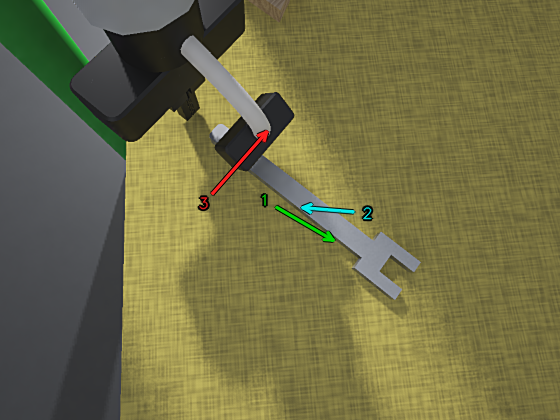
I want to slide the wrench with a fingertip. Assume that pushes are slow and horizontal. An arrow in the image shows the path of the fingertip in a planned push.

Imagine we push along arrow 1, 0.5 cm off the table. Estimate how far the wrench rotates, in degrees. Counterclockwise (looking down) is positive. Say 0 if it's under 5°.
0
